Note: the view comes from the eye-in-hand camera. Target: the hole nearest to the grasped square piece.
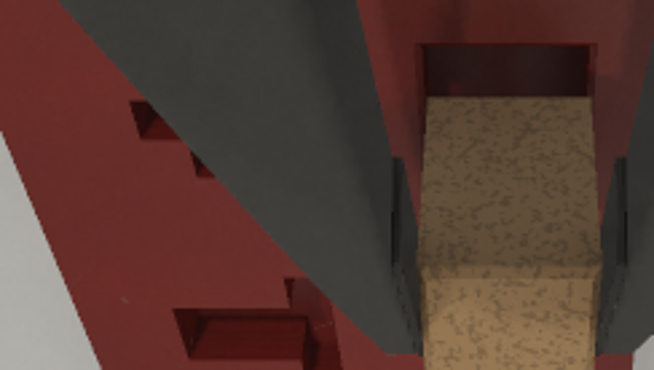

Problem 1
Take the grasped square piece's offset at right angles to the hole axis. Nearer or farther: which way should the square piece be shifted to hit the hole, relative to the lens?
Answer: Nearer
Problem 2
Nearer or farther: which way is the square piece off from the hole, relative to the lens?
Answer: Farther
